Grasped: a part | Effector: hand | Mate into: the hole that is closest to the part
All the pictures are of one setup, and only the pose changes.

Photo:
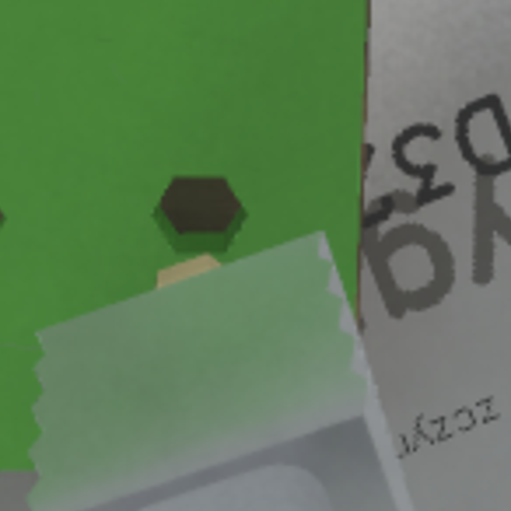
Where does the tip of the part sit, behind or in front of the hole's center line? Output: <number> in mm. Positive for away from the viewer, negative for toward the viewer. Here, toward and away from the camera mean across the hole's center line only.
-2.8

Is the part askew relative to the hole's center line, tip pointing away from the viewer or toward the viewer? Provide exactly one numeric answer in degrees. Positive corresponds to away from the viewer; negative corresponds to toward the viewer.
1

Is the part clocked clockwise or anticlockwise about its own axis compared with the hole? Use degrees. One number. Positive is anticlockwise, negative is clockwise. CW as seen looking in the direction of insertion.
19

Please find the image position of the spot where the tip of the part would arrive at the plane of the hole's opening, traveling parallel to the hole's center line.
(200, 193)

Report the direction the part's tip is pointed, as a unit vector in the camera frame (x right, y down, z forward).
[-0.10, -0.55, 0.83]

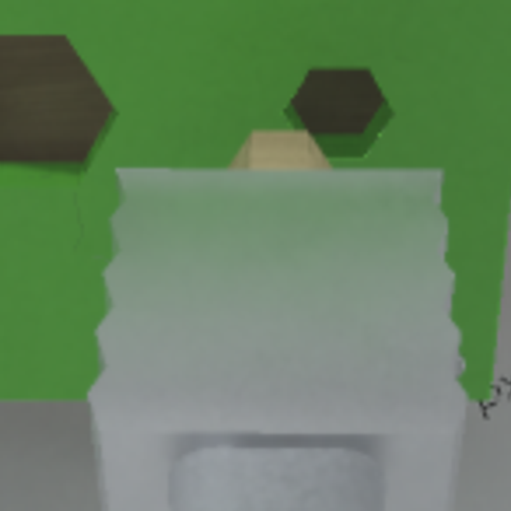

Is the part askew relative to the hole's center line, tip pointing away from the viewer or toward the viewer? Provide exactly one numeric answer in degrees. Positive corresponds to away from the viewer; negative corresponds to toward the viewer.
-10

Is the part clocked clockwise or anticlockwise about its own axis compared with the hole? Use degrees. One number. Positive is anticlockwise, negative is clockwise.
0

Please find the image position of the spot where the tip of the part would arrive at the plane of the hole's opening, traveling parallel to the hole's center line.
(279, 116)

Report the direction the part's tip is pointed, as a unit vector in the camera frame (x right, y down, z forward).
[0.01, -0.74, 0.68]

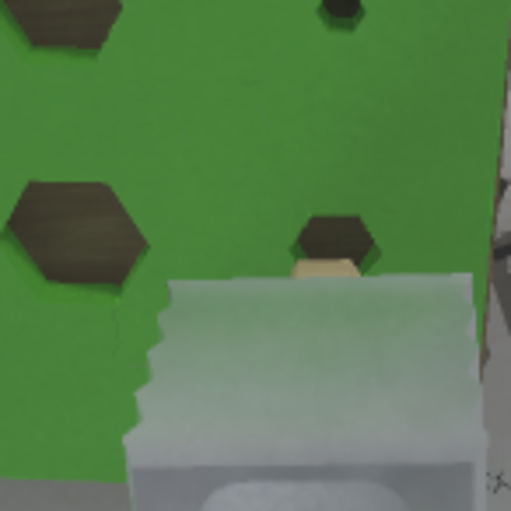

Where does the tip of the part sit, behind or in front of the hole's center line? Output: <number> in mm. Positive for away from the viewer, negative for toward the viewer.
-9.5

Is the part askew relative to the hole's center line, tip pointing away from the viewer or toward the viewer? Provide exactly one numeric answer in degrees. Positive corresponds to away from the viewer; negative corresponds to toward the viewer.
2

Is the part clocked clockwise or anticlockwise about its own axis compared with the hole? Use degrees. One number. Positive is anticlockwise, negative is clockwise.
3

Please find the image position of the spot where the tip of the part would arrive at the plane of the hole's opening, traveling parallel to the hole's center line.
(335, 177)

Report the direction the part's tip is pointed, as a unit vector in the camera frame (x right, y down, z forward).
[0.07, -0.55, 0.83]

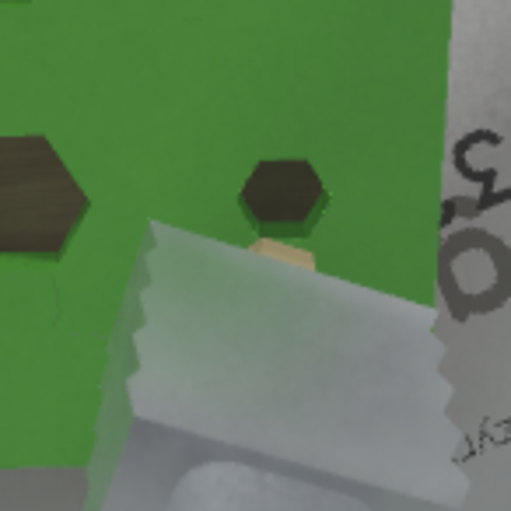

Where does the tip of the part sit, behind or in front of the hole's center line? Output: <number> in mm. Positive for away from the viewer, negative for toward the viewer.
-2.1

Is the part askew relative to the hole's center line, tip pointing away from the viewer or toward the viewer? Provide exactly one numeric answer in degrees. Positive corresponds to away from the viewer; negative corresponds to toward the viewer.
-3

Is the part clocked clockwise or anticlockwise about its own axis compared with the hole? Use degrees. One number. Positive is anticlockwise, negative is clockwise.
-19

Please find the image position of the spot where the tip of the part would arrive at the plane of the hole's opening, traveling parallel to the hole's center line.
(261, 185)

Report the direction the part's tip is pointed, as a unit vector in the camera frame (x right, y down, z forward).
[0.00, -0.58, 0.82]

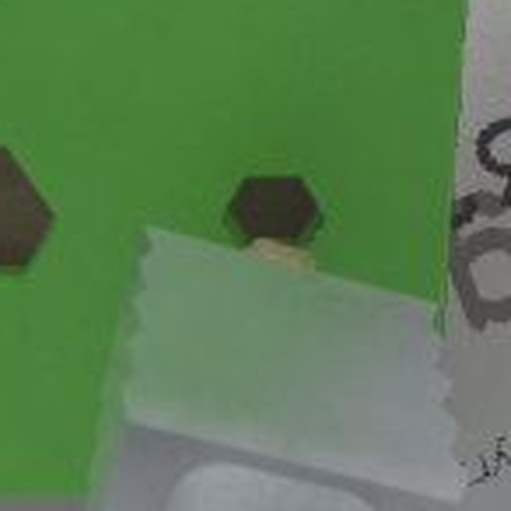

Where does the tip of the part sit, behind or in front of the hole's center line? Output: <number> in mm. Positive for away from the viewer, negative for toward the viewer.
2.6

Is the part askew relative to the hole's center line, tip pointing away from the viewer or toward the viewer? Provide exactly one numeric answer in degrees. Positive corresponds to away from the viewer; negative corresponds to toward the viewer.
0

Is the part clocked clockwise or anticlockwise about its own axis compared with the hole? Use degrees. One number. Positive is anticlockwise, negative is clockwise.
-17

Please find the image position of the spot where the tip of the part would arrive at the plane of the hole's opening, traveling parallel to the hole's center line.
(271, 243)

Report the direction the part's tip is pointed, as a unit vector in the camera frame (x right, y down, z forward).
[0.00, -0.58, 0.82]

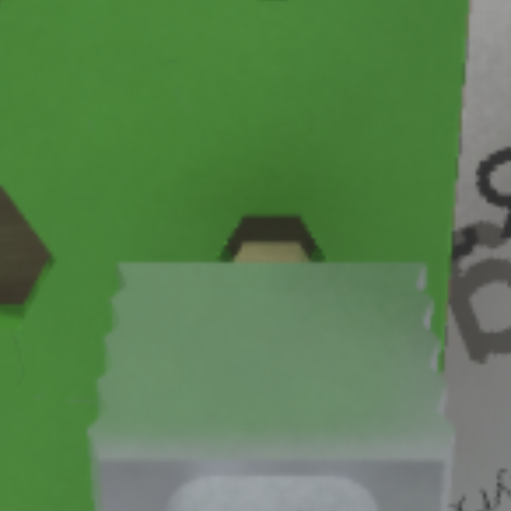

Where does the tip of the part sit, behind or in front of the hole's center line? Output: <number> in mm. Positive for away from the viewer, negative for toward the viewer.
0.0

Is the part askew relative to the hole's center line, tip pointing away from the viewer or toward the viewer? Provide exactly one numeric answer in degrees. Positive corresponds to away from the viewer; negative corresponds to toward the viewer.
0

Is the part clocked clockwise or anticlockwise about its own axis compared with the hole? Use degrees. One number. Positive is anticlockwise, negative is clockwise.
0

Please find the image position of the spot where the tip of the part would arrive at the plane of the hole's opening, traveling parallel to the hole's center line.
(271, 259)

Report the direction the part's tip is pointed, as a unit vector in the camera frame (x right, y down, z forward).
[0.00, -0.58, 0.82]

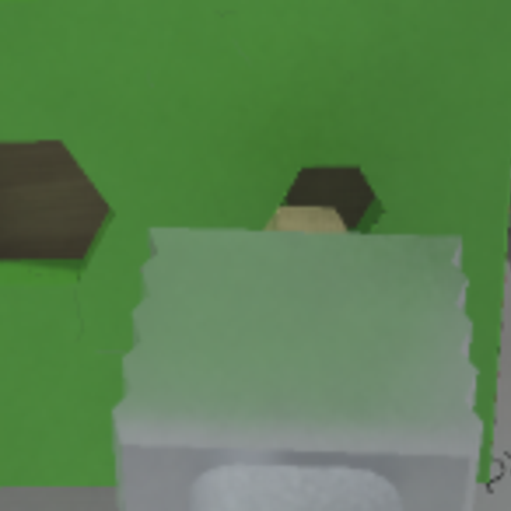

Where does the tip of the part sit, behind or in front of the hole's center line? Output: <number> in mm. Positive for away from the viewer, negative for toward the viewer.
-0.2

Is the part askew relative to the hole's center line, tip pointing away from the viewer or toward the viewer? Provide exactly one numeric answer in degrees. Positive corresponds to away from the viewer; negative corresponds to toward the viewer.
-2

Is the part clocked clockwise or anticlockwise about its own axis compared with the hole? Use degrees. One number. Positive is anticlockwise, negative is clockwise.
-2

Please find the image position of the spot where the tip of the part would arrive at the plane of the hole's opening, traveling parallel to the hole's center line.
(305, 209)

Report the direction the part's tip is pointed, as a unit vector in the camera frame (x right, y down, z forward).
[0.04, -0.63, 0.78]

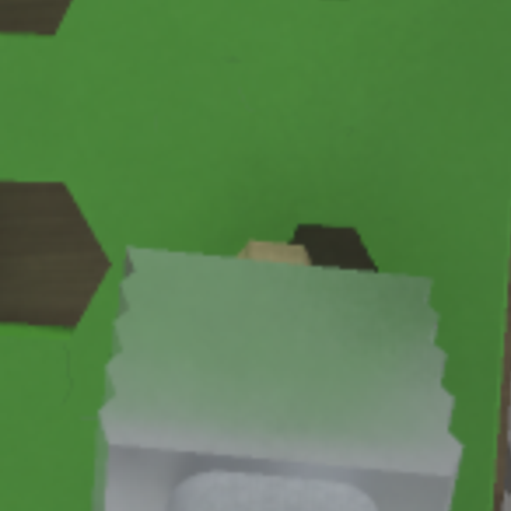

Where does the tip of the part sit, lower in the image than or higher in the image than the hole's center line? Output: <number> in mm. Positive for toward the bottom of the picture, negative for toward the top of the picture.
0.3

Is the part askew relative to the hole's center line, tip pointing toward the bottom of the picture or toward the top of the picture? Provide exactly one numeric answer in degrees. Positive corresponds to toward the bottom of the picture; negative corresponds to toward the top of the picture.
-16

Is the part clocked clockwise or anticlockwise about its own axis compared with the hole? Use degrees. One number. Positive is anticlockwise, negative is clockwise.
-6

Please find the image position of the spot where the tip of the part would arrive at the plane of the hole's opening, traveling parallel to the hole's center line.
(275, 275)

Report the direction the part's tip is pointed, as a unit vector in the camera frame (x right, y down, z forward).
[0.00, -0.58, 0.82]
